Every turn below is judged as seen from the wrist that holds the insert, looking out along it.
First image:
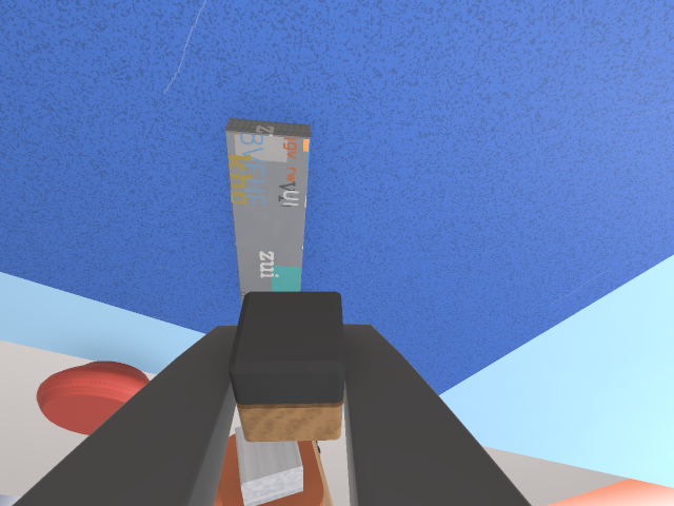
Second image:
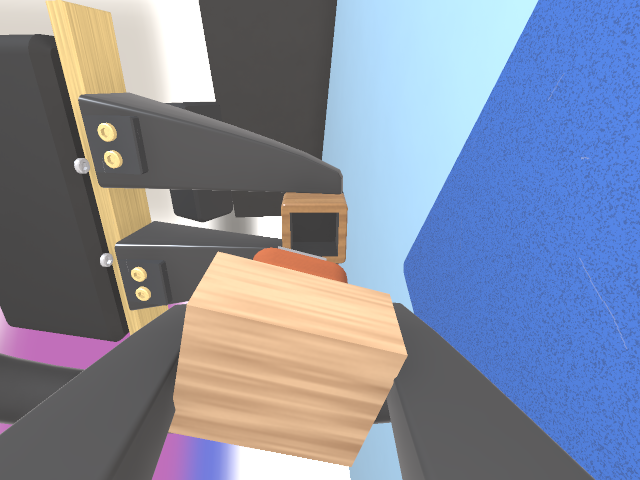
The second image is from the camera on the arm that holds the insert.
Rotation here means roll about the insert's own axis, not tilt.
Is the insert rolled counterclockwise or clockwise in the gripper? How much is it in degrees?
Clockwise, 15°

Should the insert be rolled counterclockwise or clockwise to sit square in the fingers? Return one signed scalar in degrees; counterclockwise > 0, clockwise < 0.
15
